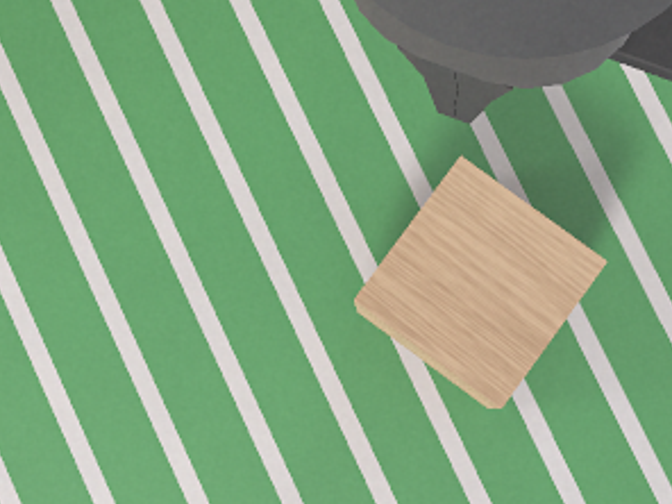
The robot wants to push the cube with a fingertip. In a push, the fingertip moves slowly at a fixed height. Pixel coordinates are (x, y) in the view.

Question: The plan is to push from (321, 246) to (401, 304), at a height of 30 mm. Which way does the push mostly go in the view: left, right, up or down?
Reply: right

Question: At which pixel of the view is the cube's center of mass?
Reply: (475, 288)

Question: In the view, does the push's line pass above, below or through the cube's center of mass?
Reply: Below it

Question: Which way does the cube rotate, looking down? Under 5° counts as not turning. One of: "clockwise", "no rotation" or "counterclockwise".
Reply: counterclockwise
